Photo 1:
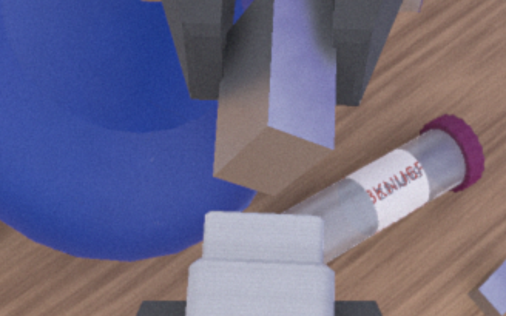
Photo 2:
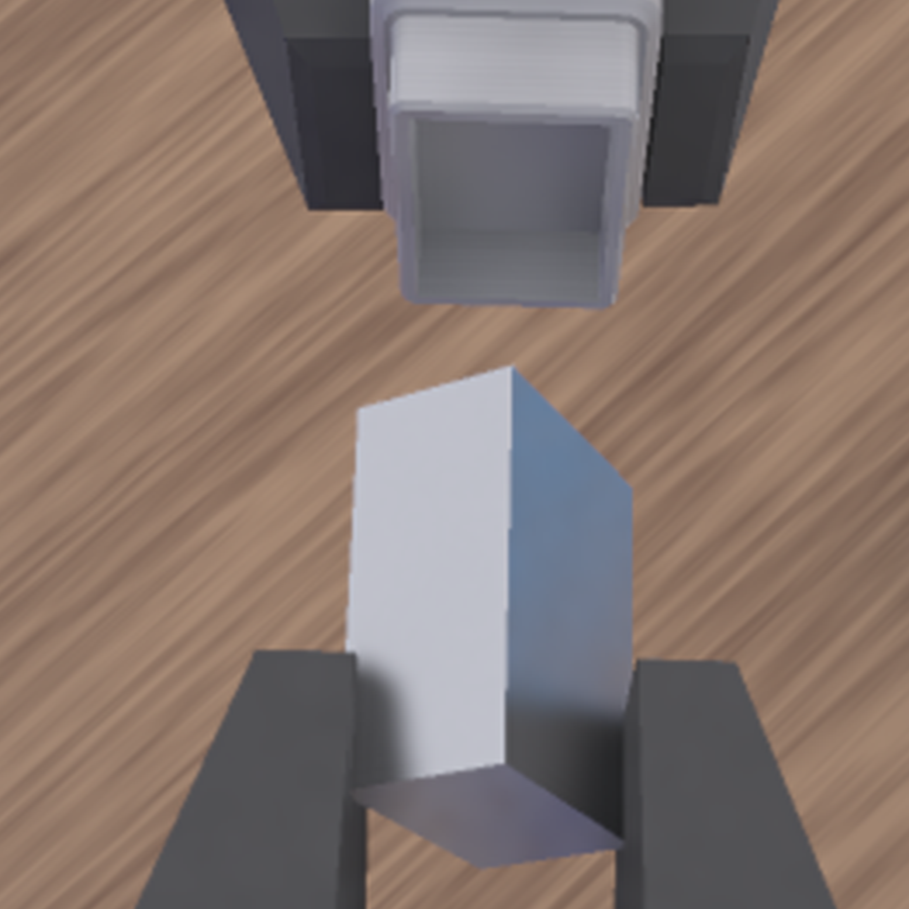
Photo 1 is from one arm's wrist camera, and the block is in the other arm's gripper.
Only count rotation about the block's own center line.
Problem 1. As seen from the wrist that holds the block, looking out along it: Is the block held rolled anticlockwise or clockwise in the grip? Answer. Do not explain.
Anticlockwise
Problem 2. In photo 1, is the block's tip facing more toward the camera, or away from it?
Toward
